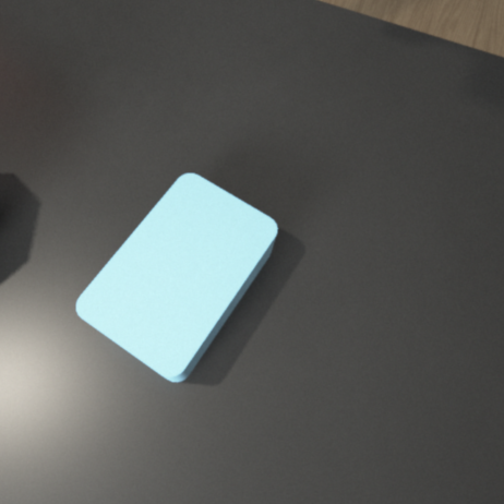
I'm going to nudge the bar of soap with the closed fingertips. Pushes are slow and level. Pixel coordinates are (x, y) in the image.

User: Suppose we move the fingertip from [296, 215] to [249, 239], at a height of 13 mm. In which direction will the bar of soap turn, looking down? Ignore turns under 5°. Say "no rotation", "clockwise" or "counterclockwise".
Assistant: no rotation
